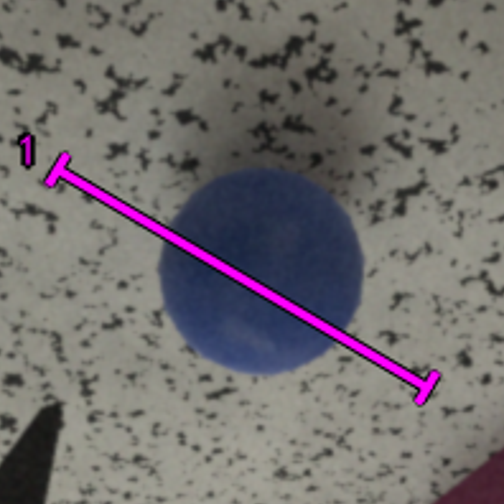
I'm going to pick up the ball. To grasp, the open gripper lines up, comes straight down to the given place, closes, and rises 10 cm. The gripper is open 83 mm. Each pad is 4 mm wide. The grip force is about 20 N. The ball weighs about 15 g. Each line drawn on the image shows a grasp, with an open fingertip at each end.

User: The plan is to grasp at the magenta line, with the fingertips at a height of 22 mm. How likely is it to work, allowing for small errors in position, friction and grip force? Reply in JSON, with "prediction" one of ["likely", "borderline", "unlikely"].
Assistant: {"prediction": "likely"}
